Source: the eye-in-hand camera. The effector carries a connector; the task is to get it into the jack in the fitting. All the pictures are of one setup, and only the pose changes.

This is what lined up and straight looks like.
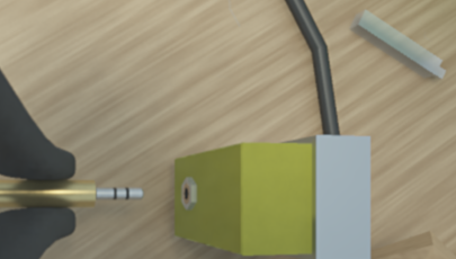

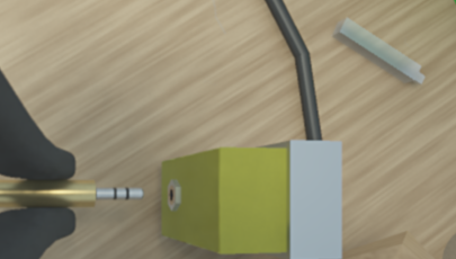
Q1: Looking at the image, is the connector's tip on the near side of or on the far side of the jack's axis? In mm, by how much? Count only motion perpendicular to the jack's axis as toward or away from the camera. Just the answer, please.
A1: 6.7 mm to the near side
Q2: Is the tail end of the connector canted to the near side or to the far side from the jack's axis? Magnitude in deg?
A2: 0°

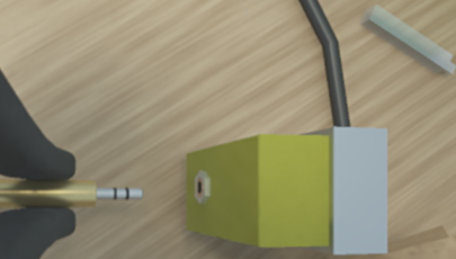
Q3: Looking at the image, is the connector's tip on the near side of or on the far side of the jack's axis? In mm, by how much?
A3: 1.8 mm to the far side
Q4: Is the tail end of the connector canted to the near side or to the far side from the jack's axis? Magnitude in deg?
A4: 2° to the near side

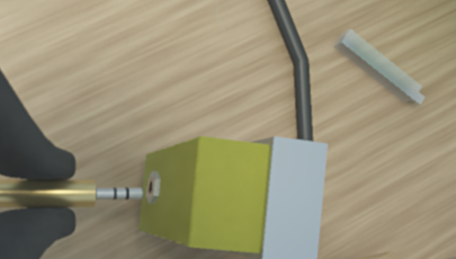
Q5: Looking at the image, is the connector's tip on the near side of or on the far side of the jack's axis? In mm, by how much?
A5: 3.3 mm to the near side

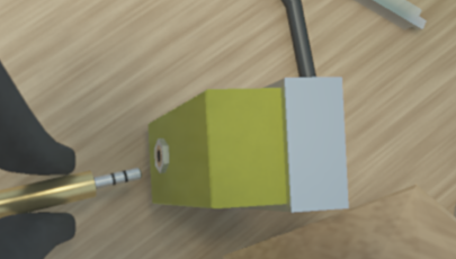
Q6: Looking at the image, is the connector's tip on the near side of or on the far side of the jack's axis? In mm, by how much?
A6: 3.7 mm to the far side
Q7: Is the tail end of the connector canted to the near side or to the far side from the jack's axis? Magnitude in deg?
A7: 1° to the near side

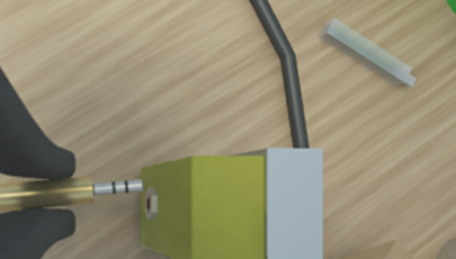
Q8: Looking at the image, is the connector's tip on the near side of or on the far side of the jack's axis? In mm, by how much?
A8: 5.7 mm to the near side
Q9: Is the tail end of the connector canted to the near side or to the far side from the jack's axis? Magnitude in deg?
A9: 8° to the far side

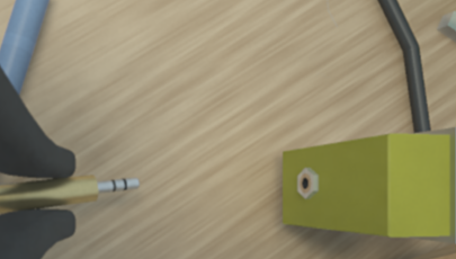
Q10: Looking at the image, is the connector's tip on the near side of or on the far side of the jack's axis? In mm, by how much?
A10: 2.7 mm to the far side
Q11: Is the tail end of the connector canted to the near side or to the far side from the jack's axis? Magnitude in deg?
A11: 12° to the near side

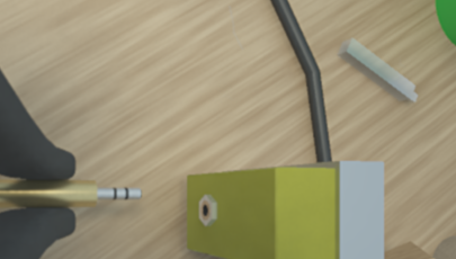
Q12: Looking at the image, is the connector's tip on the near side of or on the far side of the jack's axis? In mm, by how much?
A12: 0.5 mm to the near side
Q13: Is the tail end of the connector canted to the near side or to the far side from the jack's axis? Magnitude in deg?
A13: 0°
